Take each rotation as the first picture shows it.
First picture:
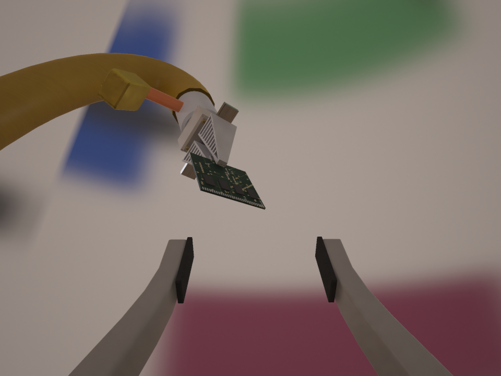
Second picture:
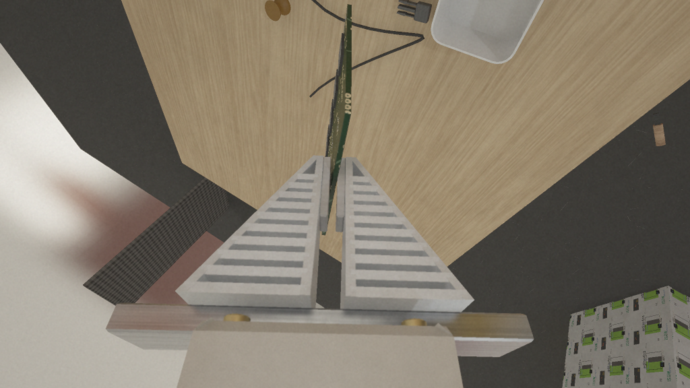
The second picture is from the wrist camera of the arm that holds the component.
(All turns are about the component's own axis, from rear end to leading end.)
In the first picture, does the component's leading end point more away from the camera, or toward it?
Toward
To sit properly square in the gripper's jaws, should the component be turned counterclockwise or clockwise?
Clockwise
